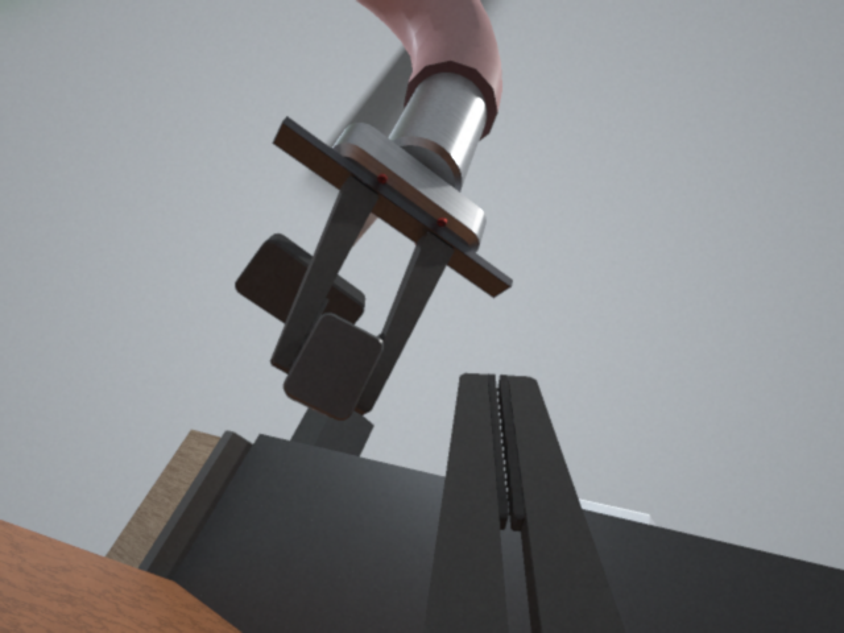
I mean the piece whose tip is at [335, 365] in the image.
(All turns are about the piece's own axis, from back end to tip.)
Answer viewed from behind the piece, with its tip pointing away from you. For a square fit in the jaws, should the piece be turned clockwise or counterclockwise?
Counterclockwise

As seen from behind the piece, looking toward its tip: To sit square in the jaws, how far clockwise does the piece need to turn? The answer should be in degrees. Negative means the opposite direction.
-2

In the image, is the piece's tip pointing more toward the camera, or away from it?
Toward
